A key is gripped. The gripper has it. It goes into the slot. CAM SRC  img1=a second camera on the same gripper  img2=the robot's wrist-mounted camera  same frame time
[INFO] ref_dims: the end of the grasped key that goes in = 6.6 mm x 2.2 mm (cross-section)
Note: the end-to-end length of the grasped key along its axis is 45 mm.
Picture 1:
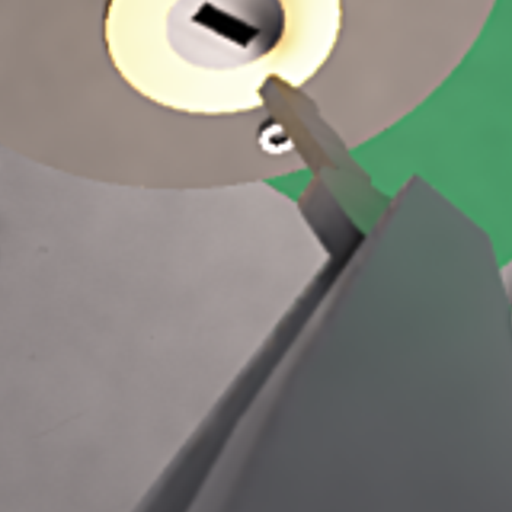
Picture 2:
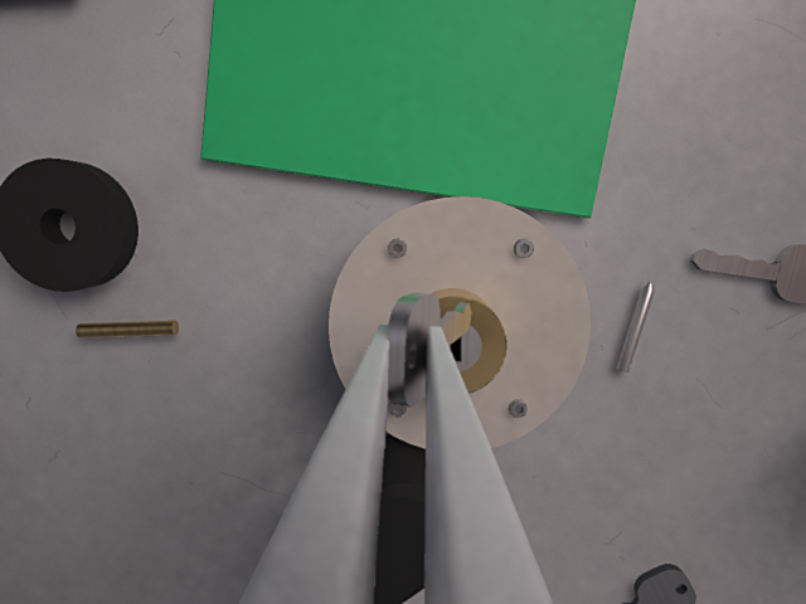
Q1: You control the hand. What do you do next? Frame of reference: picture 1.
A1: Swing the key's rear end 14.0 degrees left and 14.3 degrees to the far side, pivoting on its leading end. Twist it 2.2 degrees counterclockwise, as seen from its rear end. Shift the key 5 mm left and 7 mm to the near side. Then slide it straight in.
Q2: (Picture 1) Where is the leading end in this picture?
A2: [276, 84]
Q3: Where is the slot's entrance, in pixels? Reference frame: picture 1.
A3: [225, 24]
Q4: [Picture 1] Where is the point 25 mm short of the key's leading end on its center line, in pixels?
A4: [359, 195]
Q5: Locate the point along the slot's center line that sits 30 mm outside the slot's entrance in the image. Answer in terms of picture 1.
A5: [243, 240]
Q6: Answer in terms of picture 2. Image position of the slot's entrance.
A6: [455, 347]
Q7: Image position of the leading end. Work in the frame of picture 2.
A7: [466, 314]
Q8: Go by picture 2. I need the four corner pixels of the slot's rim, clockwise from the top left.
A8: [450, 332], [461, 332], [461, 361], [449, 361]
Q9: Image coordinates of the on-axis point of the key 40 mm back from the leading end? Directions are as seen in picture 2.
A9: [406, 353]
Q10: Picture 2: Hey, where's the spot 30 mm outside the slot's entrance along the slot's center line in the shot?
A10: [468, 386]
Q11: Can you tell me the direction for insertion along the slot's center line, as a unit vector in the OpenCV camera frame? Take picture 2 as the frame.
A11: [0.02, -0.16, 0.99]
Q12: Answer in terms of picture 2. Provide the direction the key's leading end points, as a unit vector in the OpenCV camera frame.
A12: [0.36, -0.13, 0.92]
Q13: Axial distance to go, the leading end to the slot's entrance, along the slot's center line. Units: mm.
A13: 2 mm
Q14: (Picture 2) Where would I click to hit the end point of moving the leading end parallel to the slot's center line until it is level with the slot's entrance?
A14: [465, 313]
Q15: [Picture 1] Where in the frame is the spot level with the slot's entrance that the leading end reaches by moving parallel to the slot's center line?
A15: [274, 70]
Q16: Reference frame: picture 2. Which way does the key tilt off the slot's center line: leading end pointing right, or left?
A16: right
